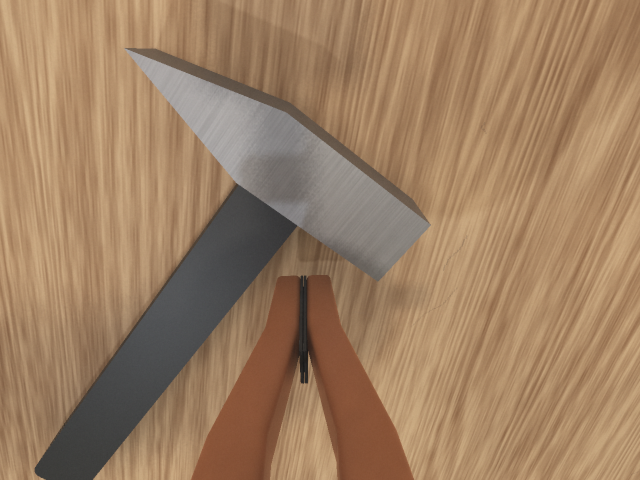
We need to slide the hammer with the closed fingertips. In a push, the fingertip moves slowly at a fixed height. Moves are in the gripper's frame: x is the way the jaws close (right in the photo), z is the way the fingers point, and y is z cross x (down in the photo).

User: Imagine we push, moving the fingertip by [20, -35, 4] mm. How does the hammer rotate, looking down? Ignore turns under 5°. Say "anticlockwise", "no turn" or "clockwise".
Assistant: anticlockwise

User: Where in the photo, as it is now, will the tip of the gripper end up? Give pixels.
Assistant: [367, 186]

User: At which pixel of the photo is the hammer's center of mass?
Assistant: [288, 191]

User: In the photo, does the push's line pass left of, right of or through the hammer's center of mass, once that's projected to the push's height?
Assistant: Right of it
